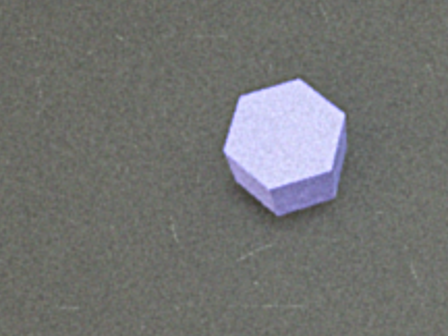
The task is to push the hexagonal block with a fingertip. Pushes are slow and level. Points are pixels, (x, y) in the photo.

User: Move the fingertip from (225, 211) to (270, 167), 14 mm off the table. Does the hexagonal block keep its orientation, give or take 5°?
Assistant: Yes
